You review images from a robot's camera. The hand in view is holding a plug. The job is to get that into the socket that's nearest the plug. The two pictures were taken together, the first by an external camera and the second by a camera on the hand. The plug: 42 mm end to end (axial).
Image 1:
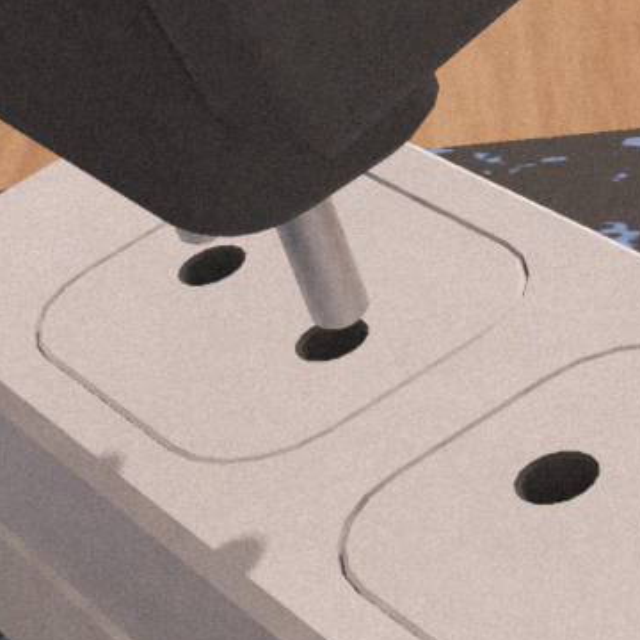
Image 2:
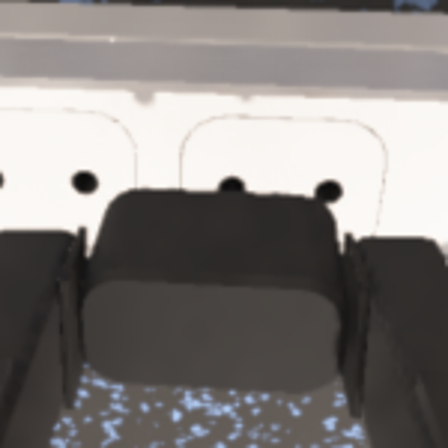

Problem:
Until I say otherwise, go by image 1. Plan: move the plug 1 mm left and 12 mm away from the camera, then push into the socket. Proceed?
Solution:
Not yet. Tilt the plug's back end 3 degrees away from the camera, pivoting on its tip. Then make that move, and slide it straight in.
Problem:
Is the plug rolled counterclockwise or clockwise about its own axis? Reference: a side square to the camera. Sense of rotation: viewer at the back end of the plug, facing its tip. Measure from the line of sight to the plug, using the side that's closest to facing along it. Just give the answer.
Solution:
Counterclockwise
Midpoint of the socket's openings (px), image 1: (269, 300)
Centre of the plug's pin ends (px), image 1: (272, 271)
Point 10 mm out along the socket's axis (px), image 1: (231, 197)
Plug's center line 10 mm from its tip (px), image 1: (229, 164)
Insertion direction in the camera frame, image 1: [0.36, 0.79, 0.49]
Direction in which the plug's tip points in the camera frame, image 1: [0.37, 0.76, 0.54]
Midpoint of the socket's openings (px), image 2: (280, 190)
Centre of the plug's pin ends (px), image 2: (223, 197)
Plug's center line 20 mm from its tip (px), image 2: (217, 256)
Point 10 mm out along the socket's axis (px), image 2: (282, 217)
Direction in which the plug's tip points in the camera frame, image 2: [0.10, -0.46, 0.88]
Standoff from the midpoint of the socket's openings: 9 mm
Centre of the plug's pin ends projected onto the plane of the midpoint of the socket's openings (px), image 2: (223, 173)
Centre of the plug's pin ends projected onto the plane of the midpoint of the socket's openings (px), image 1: (307, 368)
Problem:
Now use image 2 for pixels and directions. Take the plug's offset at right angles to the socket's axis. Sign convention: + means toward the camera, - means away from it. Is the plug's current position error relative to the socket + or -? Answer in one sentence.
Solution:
The error is +.
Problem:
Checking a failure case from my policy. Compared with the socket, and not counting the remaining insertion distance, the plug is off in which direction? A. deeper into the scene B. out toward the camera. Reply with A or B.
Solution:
B
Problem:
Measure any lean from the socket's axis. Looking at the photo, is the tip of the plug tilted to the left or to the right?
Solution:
To the right.
